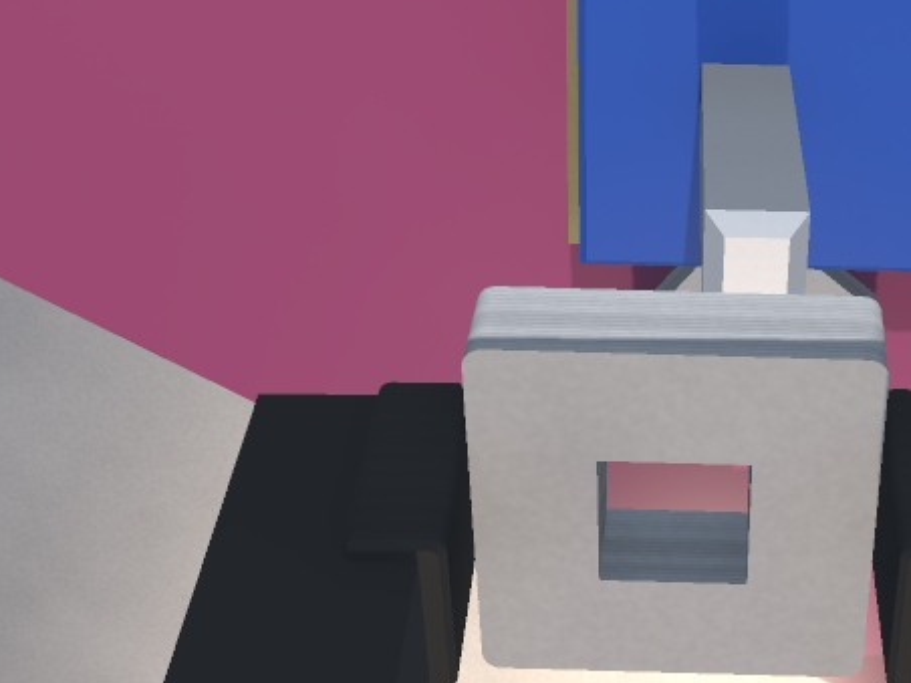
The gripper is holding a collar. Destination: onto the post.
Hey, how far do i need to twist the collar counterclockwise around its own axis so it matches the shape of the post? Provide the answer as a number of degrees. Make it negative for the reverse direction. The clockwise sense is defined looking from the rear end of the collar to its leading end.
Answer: -1

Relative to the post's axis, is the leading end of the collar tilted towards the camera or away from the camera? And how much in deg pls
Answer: Towards, 5 degrees

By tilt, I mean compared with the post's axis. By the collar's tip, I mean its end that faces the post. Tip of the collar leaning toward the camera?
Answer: Yes

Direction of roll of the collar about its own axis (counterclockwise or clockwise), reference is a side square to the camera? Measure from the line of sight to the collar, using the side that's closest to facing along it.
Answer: Counterclockwise

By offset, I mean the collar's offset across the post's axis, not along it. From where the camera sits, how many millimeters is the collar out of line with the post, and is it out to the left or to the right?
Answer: 7.3 mm, to the left

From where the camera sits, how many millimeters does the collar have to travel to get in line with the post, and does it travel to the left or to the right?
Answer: 7.3 mm, to the right

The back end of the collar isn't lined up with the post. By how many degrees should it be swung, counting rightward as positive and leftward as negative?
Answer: +2°

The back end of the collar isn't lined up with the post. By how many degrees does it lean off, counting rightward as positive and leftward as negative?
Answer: -2°

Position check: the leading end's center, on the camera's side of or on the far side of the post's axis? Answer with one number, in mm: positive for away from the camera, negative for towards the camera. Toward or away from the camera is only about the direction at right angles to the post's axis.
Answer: -4.1

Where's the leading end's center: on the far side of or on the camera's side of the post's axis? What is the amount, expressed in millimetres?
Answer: Camera's side, 4.1 mm
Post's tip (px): (755, 267)
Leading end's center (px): (677, 453)
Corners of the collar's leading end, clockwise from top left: (476, 283), (883, 294), (855, 604), (496, 594)
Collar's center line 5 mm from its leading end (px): (675, 493)
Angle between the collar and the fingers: 3 degrees
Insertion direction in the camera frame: [-0.01, -0.50, 0.86]
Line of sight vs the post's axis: 25 degrees
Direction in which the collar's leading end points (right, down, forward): [0.01, -0.58, 0.82]
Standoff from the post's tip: 41.7 mm
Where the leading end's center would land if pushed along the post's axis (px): (680, 232)
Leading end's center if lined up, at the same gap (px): (772, 495)
